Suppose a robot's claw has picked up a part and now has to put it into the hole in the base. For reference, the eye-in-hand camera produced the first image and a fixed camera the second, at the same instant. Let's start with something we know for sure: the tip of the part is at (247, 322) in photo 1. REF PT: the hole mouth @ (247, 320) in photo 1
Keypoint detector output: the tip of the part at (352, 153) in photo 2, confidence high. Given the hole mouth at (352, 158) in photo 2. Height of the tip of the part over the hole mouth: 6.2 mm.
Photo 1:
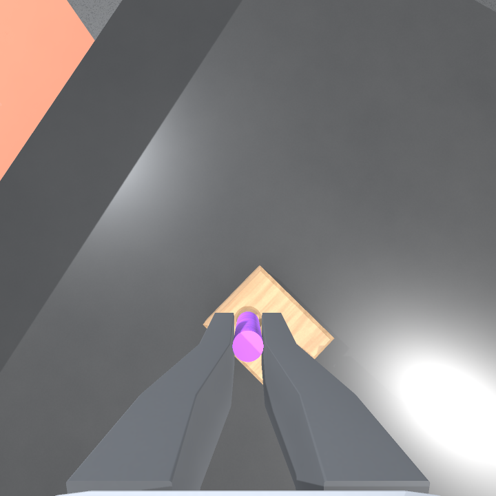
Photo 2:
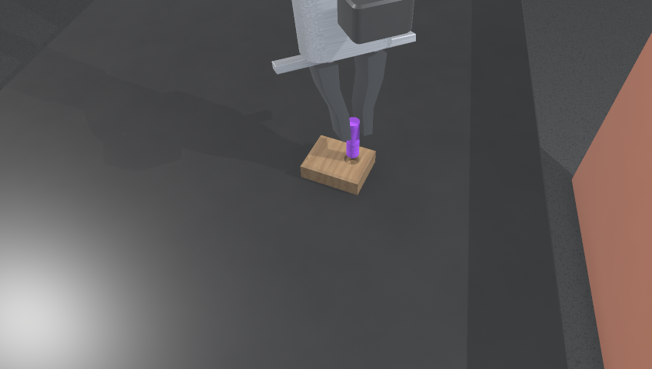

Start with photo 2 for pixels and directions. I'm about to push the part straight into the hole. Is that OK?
Yes. It's lined up and straight, so slide it straight in.
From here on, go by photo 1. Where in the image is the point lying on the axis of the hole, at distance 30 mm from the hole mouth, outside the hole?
(247, 337)
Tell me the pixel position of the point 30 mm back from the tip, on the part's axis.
(247, 341)
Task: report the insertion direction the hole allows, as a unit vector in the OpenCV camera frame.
[0.00, 0.05, 1.00]
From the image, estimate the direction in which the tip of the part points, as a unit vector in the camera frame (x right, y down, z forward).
[0.00, 0.05, 1.00]
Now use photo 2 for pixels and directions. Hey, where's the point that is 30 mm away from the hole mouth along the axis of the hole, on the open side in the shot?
(352, 132)
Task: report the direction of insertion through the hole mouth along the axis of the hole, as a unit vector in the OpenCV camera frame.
[0.03, 0.66, 0.75]
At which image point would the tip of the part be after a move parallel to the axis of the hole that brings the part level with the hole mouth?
(352, 158)
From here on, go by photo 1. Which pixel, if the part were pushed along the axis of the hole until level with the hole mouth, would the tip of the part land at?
(247, 320)
